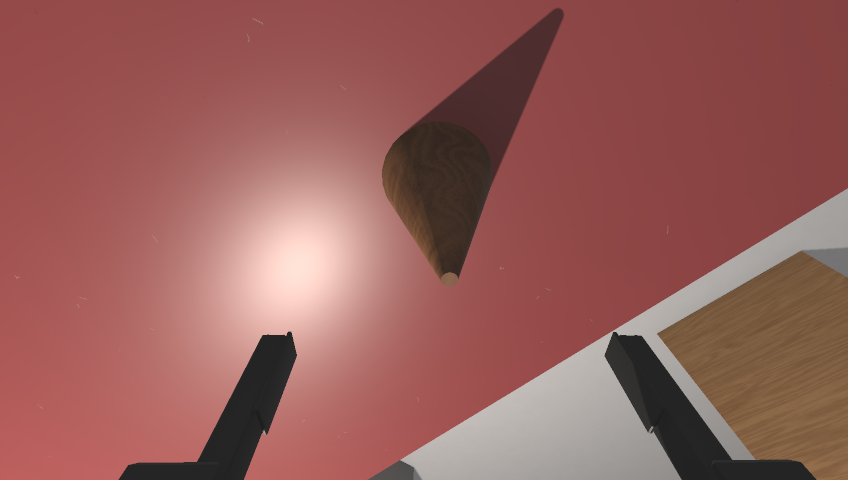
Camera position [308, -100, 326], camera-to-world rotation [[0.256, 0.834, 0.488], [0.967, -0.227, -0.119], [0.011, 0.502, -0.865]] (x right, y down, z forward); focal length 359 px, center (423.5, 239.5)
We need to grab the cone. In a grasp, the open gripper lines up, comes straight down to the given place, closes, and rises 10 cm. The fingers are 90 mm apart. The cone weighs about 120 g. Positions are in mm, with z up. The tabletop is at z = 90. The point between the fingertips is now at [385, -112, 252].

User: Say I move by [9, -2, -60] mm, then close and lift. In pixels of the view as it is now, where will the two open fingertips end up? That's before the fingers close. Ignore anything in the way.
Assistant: [339, 257] and [542, 258]

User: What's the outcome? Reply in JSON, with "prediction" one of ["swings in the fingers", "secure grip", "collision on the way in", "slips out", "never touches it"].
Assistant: {"prediction": "secure grip"}
